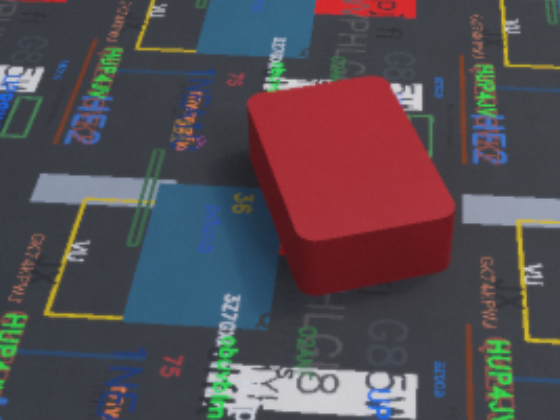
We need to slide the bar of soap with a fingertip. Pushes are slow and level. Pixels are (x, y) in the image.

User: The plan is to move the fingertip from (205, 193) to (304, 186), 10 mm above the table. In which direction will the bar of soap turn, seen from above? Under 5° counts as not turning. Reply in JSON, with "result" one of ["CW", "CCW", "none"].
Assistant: {"result": "none"}
